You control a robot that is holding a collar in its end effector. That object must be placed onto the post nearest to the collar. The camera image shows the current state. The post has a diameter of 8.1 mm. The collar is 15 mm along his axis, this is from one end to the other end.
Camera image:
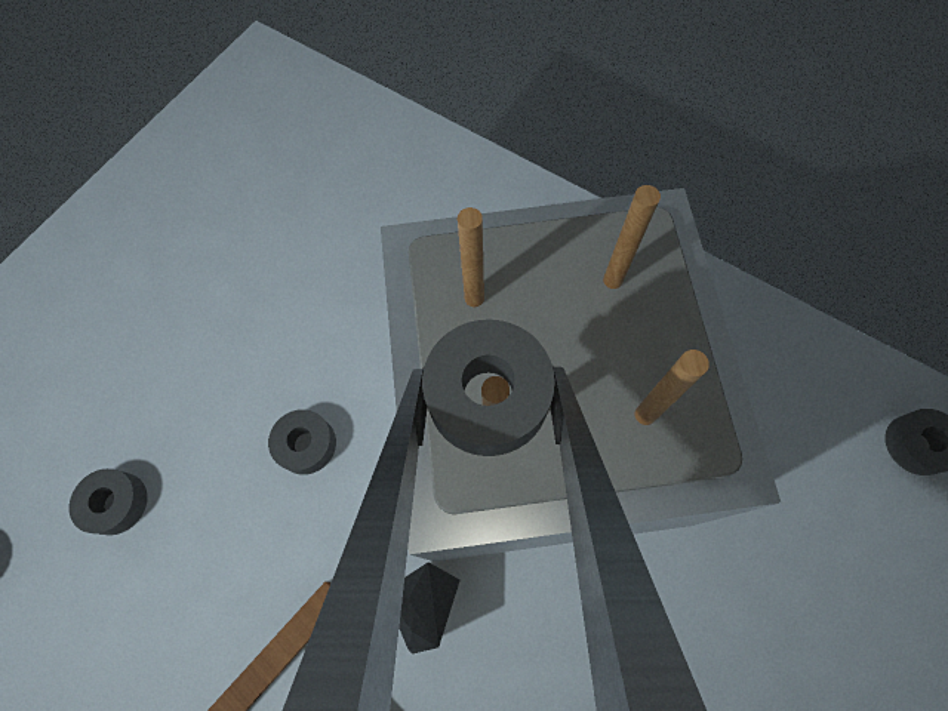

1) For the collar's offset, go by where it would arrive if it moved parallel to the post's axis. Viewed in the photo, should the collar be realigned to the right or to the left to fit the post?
Right
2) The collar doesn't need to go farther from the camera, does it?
Yes, it does.
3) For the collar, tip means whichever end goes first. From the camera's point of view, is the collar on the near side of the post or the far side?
The near side.
